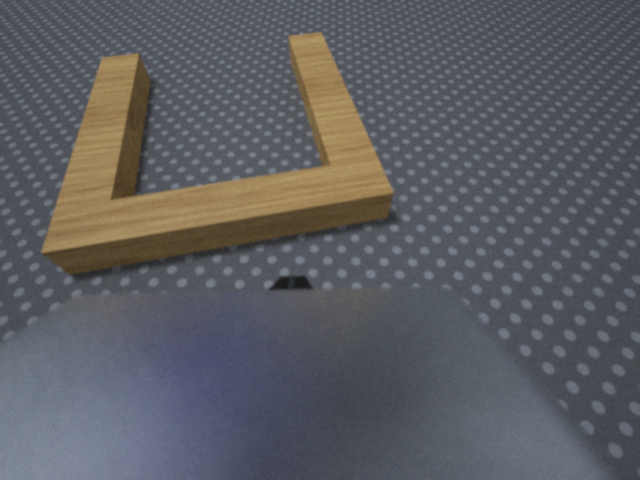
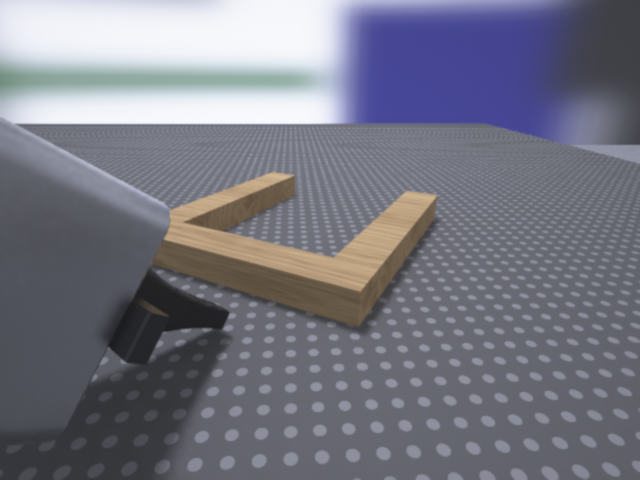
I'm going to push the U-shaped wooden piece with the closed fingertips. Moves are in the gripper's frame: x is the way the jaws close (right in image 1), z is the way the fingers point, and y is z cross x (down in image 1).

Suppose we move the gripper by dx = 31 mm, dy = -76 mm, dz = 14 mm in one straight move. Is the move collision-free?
Yes.

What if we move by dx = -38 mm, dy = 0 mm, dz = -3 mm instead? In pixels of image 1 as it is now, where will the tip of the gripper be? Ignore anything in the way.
(198, 288)

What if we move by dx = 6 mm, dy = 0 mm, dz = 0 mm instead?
(308, 283)

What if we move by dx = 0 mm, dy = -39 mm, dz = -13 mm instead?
(285, 193)

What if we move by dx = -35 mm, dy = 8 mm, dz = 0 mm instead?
(210, 304)
